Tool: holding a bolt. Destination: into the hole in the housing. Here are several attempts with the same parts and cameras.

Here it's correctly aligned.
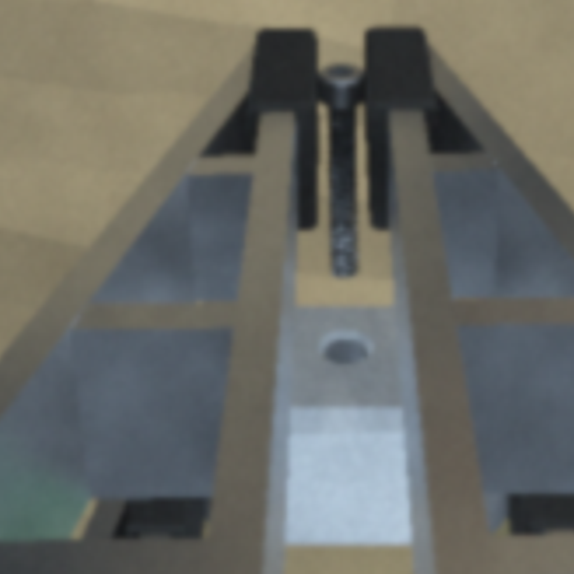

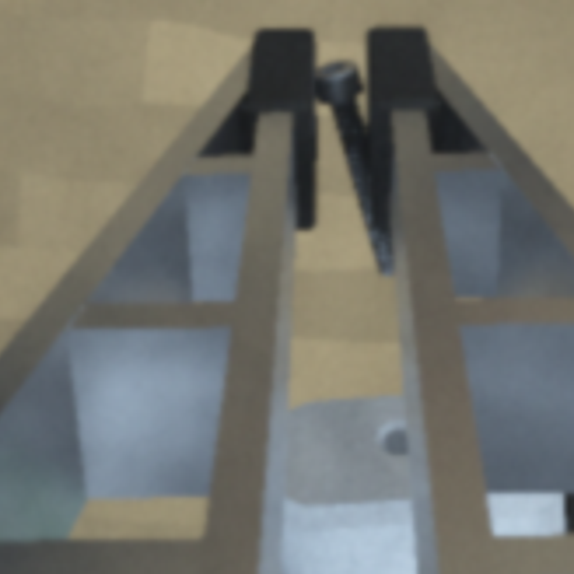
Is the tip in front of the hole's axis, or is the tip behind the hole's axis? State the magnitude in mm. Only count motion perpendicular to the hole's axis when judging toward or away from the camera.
4.4 mm in front

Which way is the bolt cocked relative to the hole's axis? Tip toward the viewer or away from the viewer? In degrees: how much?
4 degrees toward
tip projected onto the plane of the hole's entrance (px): [408, 463]

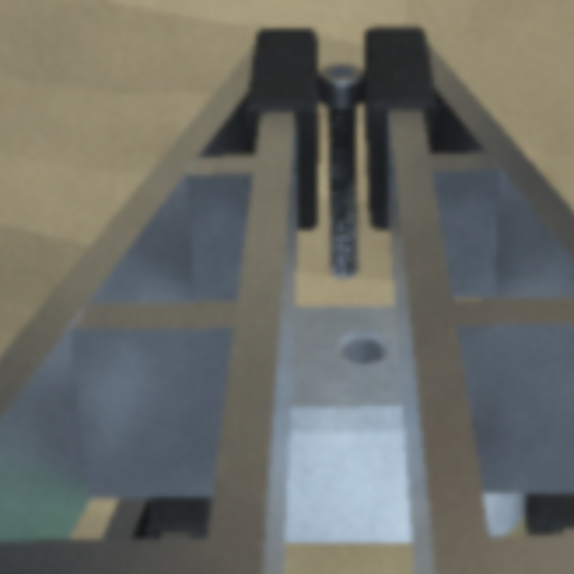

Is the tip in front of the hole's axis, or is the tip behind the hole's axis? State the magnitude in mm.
0.9 mm in front

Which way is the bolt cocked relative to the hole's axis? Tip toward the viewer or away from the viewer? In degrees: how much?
0 degrees
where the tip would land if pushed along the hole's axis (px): [345, 351]

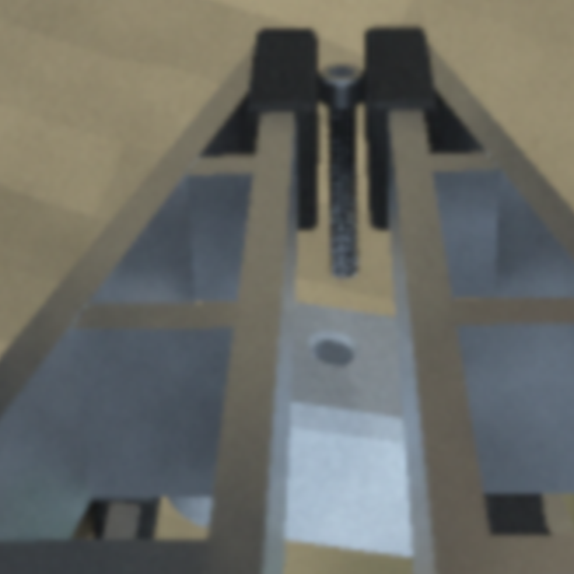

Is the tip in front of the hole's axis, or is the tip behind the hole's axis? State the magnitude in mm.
0.9 mm in front

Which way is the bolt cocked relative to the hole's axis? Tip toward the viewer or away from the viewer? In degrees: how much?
2 degrees away
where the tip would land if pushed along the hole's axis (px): [327, 351]

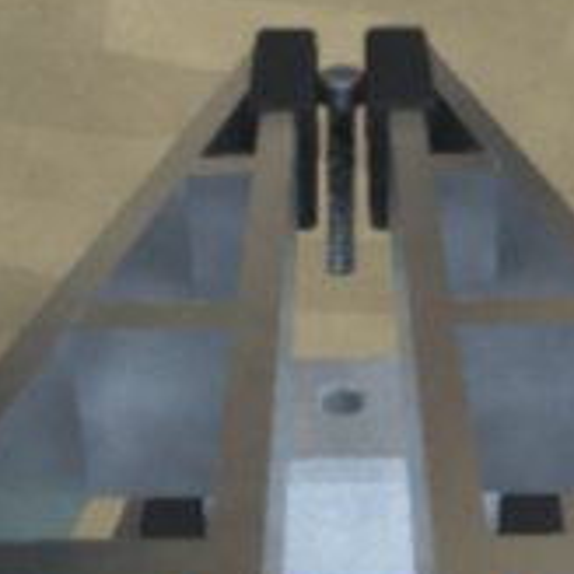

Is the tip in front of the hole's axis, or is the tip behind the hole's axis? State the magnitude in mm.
3.1 mm in front

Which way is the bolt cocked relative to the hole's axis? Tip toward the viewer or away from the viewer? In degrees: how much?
1 degree away
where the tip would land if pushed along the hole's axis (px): [342, 416]

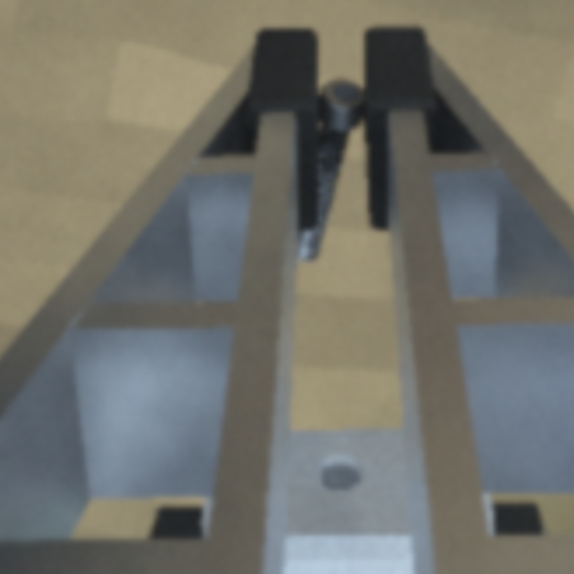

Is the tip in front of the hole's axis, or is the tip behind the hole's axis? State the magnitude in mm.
0.1 mm behind

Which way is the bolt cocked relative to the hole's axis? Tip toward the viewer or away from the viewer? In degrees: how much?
15 degrees away
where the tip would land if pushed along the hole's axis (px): [311, 472]

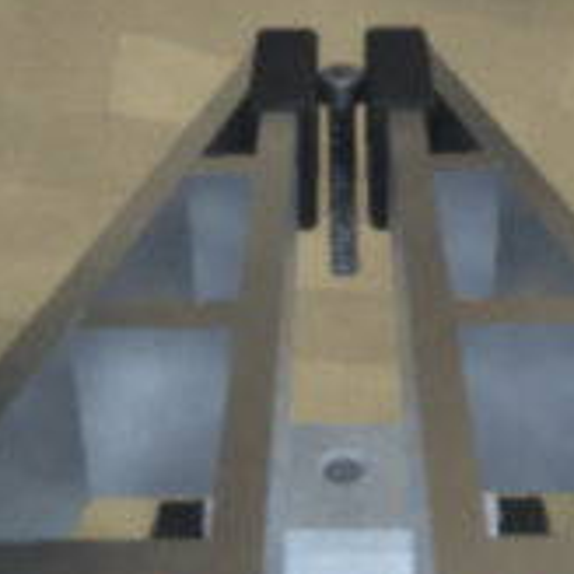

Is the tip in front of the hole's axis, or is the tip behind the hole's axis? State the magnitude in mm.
3.8 mm in front

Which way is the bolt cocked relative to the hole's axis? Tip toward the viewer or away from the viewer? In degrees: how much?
0 degrees
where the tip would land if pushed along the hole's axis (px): [347, 490]

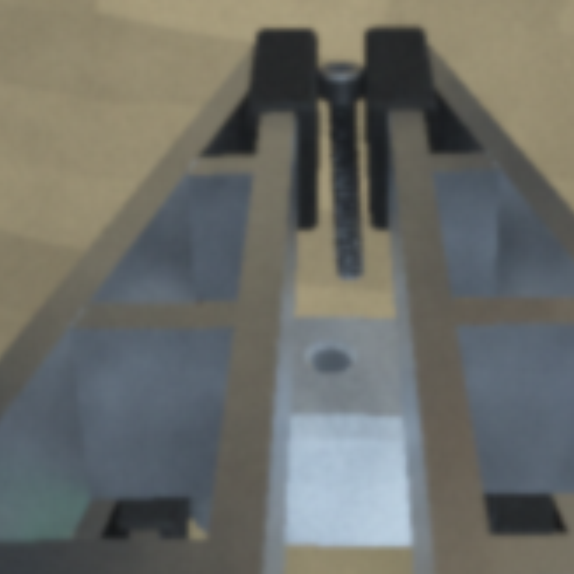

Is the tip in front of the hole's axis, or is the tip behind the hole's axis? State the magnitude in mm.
5.6 mm in front

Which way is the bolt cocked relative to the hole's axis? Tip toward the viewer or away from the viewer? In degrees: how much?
3 degrees toward
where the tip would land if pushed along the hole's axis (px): [346, 389]
